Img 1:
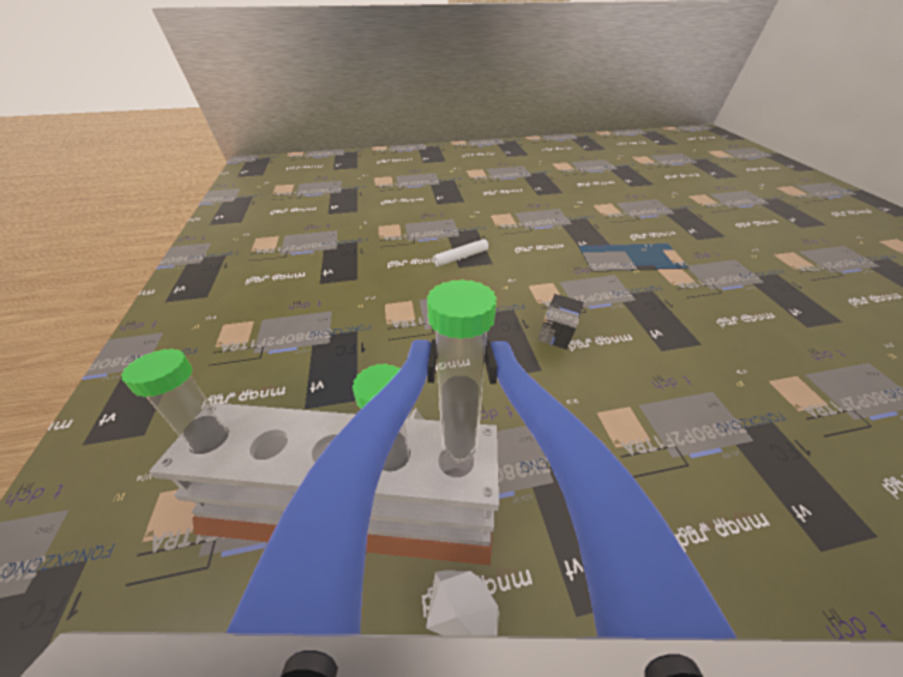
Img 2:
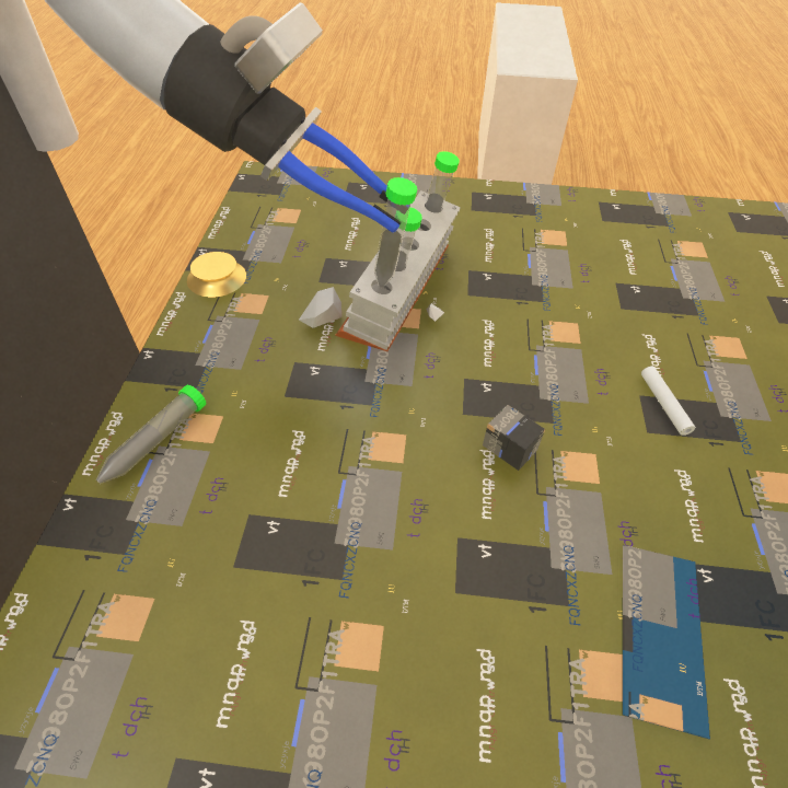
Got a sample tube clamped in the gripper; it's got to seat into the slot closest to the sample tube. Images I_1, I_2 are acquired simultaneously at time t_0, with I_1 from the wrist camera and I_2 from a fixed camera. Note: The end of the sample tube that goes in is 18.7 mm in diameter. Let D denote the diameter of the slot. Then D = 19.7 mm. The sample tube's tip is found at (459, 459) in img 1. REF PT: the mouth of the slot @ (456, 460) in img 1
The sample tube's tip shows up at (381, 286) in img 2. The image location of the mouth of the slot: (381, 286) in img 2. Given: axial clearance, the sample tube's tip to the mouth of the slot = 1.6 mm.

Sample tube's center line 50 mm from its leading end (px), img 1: (460, 399)
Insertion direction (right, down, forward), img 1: [-0.02, 0.79, 0.62]
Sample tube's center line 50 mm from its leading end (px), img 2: (390, 242)
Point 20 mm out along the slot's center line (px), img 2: (385, 270)
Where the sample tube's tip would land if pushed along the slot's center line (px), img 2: (380, 287)
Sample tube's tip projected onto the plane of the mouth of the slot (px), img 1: (459, 461)
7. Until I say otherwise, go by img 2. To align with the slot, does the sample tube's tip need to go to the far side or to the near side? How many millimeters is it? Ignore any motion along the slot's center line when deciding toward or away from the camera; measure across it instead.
Far side, 1.7 mm
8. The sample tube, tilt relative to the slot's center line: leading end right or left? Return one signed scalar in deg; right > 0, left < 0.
1.3
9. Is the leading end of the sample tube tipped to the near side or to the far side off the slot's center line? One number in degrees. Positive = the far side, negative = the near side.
-1.7
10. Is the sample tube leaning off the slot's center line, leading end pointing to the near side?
Yes
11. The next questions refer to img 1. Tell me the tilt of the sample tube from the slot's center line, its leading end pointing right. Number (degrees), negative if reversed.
1.4
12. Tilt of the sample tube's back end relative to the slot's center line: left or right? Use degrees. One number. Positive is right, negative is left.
-1.4
